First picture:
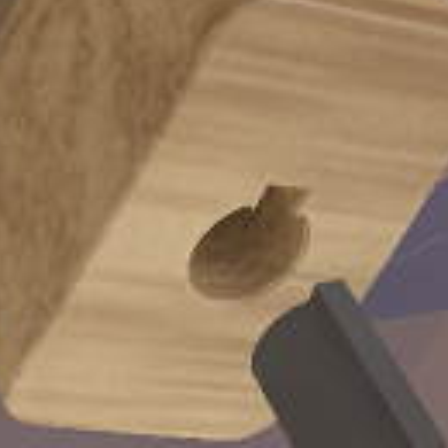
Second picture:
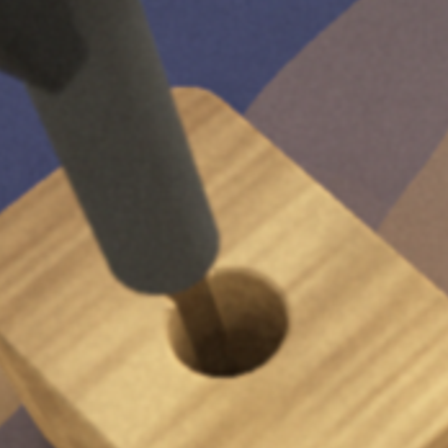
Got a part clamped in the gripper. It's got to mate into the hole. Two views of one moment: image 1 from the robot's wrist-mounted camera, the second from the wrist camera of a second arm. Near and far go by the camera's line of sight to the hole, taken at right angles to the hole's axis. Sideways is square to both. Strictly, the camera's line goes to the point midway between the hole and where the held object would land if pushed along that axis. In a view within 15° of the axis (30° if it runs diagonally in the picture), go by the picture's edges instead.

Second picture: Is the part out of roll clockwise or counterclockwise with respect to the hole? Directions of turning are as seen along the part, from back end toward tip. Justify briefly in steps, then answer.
Across its tip, its midline runs from (136, 288) to (191, 210)
Matched to the hole, that would run from (124, 280) to (202, 217)
So it's rolled about 17° counterclockwise
Final answer: Counterclockwise

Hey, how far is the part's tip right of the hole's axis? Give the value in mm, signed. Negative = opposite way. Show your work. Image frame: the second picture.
Tip at (164, 249), hole at (226, 322)
Gap along the axis ≈ 12.7 mm
Pushed straight in, it lands at (193, 322)
Its miss has a component of 31.3 px left
Scale that way ≈ 12.04 px/mm
Offset = 31.3 / 12.04 = 2.6 mm
Final answer: -2.6
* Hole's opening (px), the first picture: (248, 255)
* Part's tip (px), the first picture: (304, 338)
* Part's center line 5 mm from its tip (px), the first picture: (331, 384)
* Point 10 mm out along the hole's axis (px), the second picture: (206, 265)
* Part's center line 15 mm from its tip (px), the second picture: (123, 146)
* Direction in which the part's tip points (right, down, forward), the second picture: [-0.04, 0.46, 0.89]
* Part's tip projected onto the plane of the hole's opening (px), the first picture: (241, 232)
